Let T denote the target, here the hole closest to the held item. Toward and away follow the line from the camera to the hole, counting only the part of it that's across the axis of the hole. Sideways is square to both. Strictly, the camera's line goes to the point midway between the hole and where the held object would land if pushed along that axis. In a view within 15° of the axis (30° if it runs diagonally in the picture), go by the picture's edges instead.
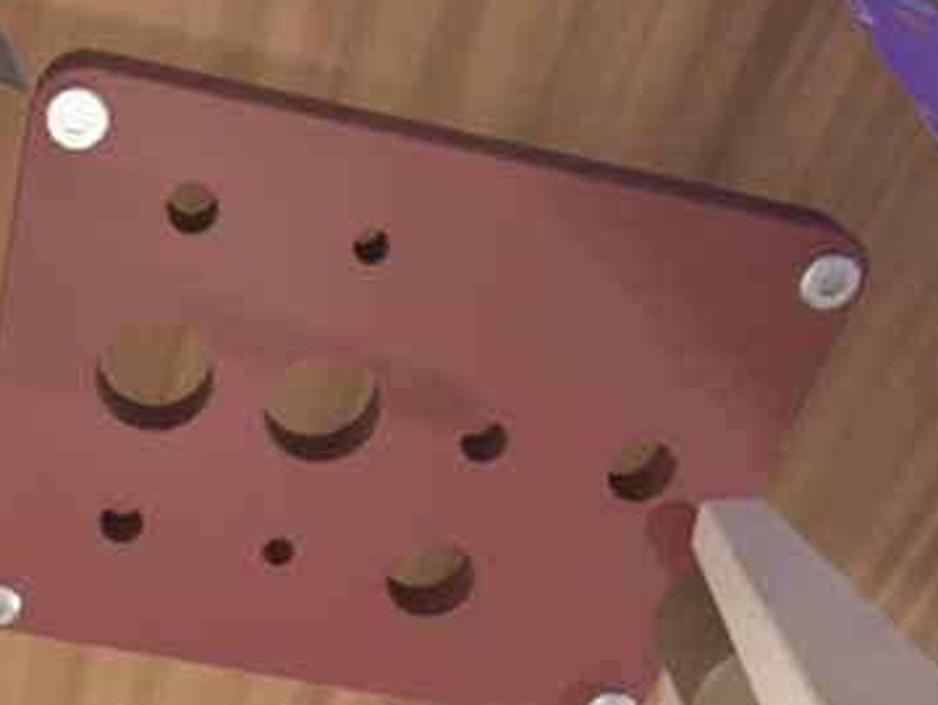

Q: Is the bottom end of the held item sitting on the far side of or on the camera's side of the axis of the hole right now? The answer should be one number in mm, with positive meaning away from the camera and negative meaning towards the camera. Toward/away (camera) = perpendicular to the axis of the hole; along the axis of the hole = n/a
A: 0
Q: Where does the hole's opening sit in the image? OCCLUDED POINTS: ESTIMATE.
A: [642, 472]
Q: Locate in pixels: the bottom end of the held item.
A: [671, 523]
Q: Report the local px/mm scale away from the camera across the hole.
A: 6.3
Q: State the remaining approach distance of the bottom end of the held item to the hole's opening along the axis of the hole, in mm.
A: 12 mm
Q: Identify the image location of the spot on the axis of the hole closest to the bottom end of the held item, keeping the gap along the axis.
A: [670, 520]
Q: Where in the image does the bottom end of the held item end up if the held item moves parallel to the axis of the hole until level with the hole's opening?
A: [643, 475]
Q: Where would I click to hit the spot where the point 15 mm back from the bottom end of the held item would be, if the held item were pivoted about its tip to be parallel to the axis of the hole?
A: [711, 590]
